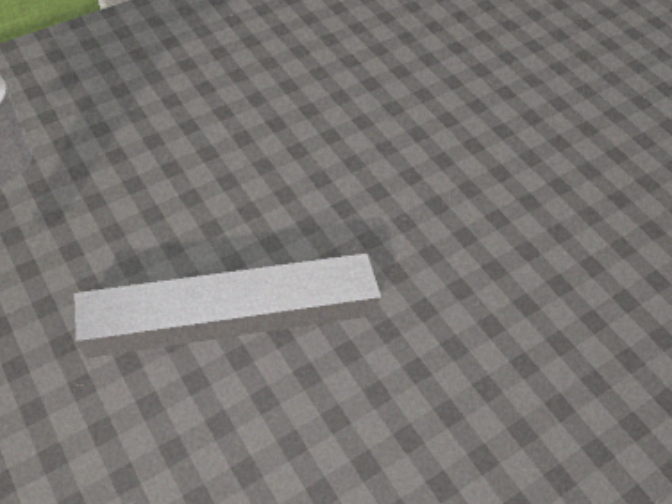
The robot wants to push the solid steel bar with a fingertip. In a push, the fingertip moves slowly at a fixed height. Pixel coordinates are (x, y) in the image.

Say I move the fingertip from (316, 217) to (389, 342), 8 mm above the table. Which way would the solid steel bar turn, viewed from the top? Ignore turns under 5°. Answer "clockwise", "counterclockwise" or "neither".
clockwise
